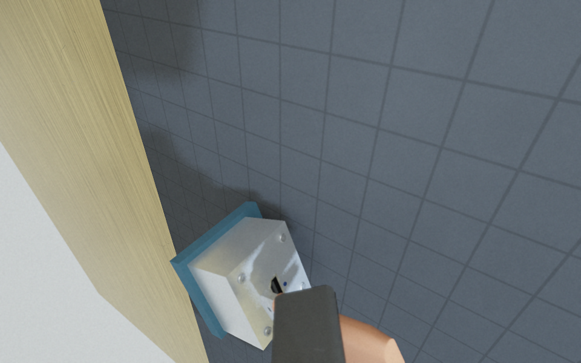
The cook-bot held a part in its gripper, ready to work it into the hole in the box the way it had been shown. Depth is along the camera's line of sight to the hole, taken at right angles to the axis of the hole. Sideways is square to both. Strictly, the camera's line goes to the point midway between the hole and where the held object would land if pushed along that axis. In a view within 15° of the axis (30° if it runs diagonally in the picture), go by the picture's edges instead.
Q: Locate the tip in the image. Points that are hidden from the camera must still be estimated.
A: (269, 306)
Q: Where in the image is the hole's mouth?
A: (277, 292)
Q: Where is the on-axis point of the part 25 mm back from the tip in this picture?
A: (320, 328)
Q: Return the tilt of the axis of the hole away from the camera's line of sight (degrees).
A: 49
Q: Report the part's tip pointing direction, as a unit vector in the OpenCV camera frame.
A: [-0.69, 0.01, 0.72]
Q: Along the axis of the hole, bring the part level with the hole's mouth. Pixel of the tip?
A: (247, 298)
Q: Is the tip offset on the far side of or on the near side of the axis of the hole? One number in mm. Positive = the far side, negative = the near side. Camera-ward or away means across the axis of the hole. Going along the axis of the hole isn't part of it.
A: -16.3
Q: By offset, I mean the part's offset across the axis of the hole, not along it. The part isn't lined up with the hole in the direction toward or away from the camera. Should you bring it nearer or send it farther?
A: Farther
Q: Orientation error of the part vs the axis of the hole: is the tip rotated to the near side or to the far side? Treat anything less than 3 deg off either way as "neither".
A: Far side
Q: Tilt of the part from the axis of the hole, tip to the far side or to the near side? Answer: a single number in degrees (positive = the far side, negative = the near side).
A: +4
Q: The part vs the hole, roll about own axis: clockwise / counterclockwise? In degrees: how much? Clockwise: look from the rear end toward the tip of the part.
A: 6 deg counterclockwise
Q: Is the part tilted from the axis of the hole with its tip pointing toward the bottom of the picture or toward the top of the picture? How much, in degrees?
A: 2 deg up
